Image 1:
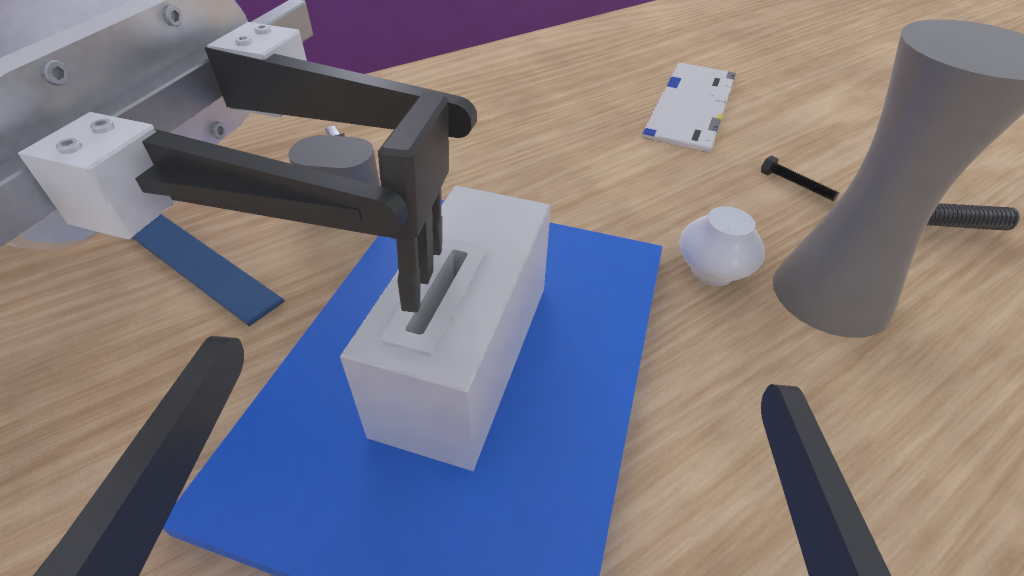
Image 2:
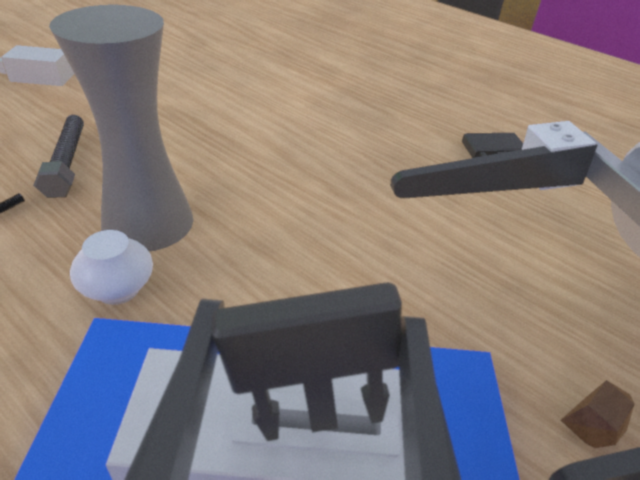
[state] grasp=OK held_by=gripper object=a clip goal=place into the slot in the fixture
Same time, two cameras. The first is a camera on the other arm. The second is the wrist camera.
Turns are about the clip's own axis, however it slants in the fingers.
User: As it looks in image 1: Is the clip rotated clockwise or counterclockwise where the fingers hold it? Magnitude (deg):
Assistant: 11° counterclockwise
